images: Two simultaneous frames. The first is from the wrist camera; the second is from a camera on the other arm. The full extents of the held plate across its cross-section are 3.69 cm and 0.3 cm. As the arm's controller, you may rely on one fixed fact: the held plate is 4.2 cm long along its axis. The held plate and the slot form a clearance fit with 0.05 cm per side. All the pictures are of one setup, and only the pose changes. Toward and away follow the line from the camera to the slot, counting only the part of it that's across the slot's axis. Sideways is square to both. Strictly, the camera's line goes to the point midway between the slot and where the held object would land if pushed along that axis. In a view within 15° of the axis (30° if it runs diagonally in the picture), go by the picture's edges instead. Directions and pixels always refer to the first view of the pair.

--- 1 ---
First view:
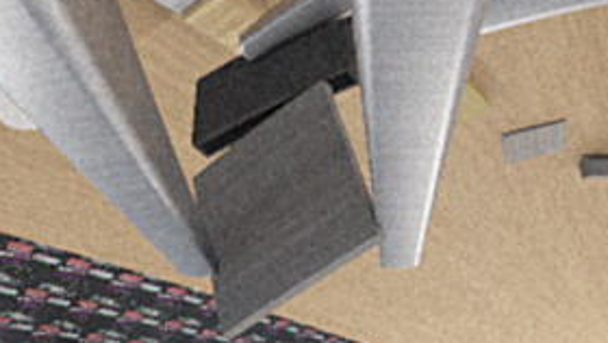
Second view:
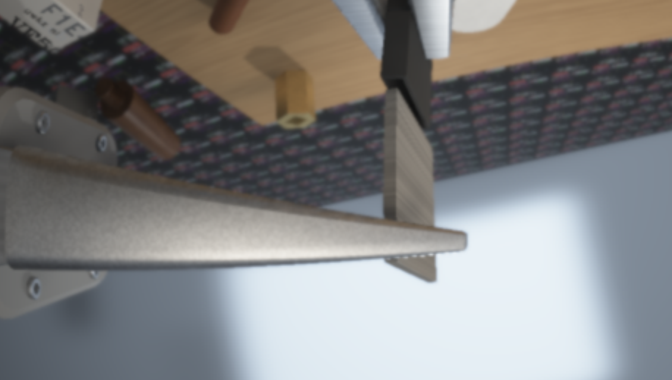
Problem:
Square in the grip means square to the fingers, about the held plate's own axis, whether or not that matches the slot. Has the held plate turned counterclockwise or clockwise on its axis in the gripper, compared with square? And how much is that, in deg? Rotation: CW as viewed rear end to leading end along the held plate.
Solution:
counterclockwise, 29°
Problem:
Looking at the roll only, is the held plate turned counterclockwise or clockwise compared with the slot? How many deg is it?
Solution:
counterclockwise, 6°
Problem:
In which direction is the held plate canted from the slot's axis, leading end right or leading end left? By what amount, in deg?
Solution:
left, 10°
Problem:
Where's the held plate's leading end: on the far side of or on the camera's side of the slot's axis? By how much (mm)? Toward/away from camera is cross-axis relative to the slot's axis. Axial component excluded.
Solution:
far side, 2.5 mm
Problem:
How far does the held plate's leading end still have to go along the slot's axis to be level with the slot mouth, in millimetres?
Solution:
2.9 mm

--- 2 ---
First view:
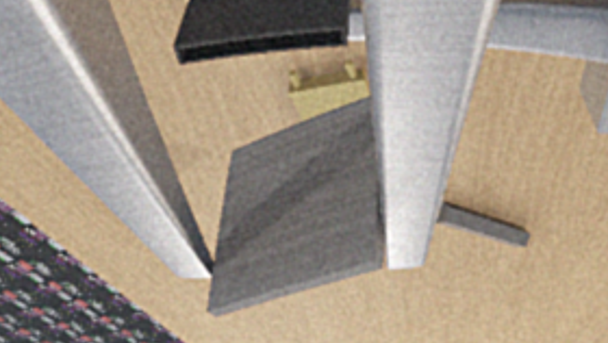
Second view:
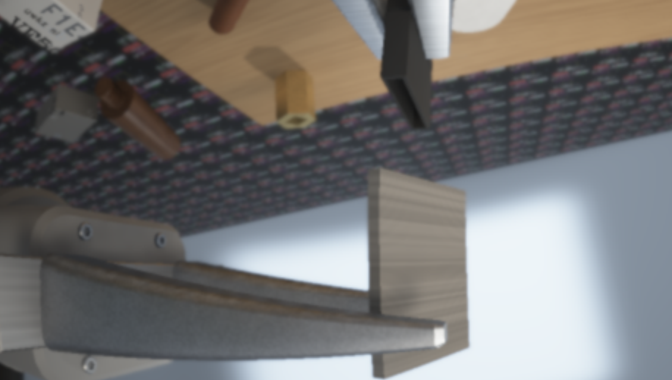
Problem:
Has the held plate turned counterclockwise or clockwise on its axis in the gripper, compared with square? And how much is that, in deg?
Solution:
counterclockwise, 24°
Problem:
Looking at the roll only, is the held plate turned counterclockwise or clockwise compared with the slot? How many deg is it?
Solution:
counterclockwise, 24°
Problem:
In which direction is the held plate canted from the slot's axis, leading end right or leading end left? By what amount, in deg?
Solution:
right, 1°
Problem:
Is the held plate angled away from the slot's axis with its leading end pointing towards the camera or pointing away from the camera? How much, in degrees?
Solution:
towards, 2°
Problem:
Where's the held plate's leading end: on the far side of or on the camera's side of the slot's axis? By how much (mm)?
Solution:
far side, 3.4 mm
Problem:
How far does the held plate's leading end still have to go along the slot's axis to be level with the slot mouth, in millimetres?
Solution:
22.6 mm

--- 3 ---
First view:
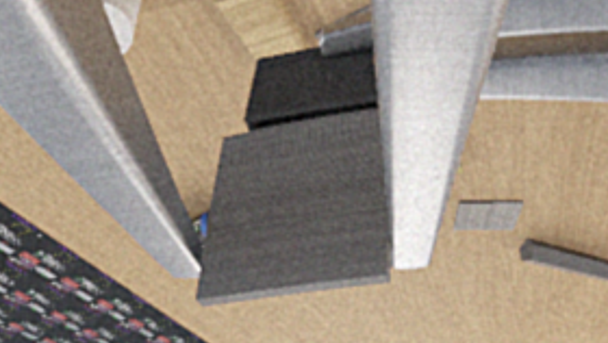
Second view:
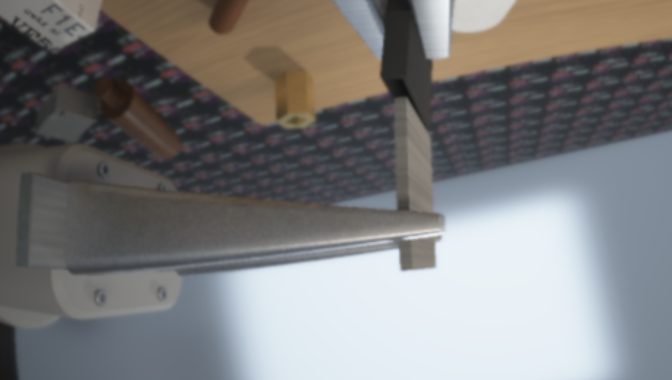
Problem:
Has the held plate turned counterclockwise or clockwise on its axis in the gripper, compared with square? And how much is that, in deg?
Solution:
counterclockwise, 9°
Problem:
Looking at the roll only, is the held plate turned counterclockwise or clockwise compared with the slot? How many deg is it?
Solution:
counterclockwise, 2°
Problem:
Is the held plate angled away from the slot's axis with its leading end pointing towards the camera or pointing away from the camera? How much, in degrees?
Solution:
towards, 4°
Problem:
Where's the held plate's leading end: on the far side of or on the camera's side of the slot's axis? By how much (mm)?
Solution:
far side, 2.8 mm
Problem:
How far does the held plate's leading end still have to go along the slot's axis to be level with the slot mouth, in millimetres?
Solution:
1.2 mm

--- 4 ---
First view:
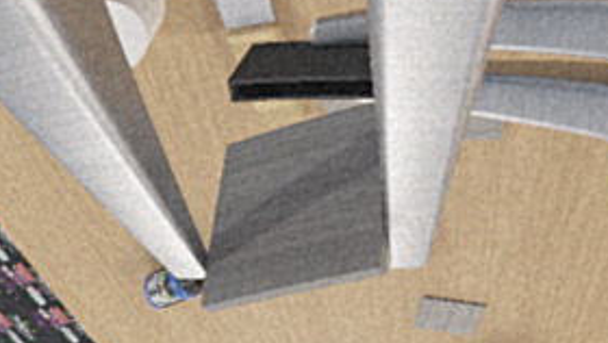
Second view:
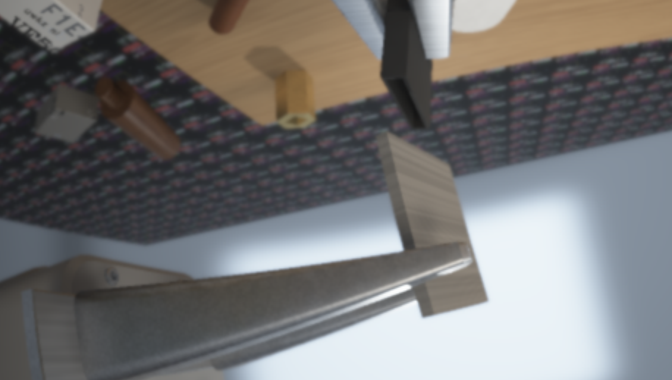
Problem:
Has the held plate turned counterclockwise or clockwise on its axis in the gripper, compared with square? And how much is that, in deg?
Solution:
counterclockwise, 17°
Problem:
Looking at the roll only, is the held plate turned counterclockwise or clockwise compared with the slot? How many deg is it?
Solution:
counterclockwise, 17°
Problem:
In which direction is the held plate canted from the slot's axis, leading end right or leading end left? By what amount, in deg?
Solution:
left, 11°
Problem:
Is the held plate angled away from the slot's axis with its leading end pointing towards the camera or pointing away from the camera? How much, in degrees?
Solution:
towards, 13°
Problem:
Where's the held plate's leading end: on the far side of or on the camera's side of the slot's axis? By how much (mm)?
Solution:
far side, 2.5 mm
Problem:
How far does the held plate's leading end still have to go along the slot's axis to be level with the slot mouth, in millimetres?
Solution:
12.5 mm

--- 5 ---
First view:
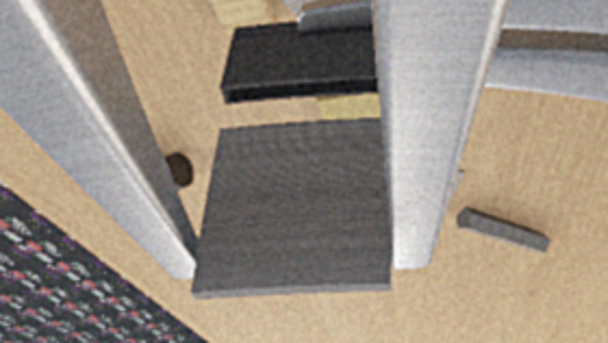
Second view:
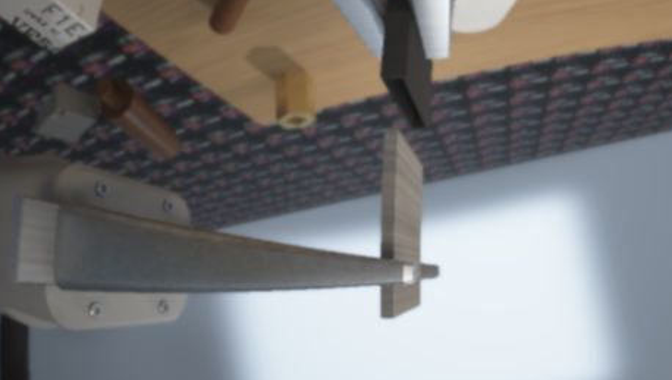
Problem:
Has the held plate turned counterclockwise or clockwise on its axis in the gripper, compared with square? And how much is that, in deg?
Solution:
0°
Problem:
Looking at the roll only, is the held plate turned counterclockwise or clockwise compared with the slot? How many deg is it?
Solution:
0°
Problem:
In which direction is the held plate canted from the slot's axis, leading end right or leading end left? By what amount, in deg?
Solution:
0°
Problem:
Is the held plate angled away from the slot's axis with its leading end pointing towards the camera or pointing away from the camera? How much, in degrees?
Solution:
0°
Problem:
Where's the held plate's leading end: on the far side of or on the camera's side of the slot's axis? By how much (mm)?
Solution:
0.0 mm
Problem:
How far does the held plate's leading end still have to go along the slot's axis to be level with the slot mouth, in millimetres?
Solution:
11.8 mm

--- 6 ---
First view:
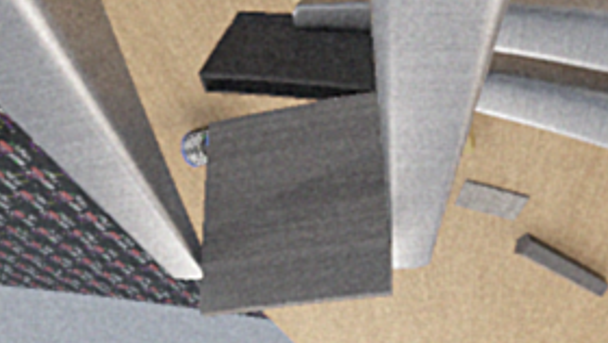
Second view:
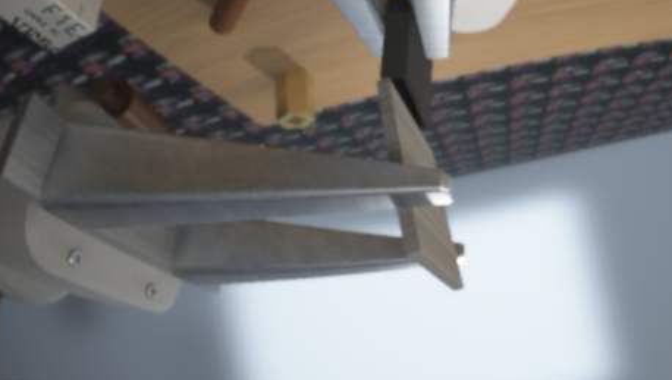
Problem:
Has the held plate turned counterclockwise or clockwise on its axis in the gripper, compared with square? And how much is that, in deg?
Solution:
counterclockwise, 9°
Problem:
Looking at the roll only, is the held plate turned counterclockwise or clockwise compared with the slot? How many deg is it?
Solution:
counterclockwise, 7°
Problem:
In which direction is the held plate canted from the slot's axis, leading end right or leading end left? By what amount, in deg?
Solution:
left, 20°
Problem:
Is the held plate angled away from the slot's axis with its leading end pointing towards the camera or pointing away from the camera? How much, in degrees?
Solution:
towards, 6°
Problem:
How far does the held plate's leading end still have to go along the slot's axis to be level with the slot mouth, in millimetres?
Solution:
5.0 mm
